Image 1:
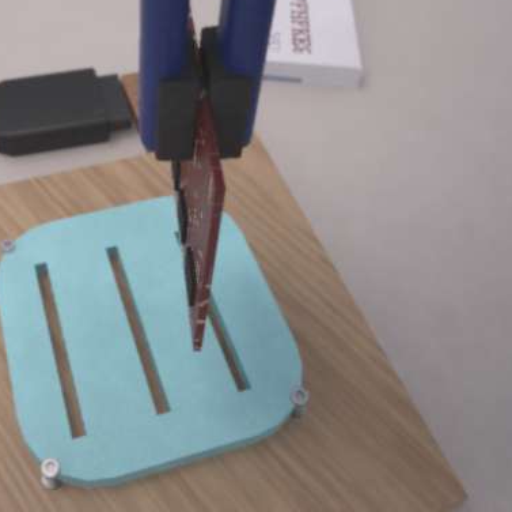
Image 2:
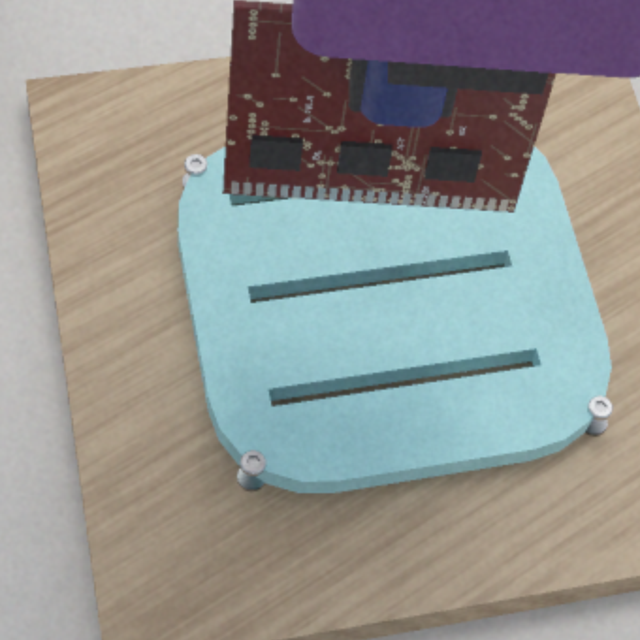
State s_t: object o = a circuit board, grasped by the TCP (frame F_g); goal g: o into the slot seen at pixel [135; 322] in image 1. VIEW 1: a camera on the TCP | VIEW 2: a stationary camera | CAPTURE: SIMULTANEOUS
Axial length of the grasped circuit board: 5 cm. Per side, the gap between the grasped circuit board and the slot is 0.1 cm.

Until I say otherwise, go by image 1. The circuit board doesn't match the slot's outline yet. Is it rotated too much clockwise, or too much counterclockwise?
It's rotated too much clockwise.
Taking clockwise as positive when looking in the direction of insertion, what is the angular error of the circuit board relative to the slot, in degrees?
13°
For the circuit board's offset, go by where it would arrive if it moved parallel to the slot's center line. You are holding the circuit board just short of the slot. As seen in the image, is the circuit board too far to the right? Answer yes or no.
Yes
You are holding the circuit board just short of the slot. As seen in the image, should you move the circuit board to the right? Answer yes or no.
No
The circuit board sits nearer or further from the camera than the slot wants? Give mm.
Nearer, 5 mm.
